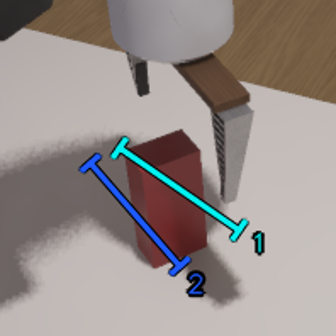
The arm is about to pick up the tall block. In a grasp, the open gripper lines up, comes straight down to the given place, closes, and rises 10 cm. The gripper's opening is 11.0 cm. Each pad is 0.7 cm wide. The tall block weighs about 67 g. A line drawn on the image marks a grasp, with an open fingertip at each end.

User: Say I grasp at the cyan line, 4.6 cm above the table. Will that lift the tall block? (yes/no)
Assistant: yes
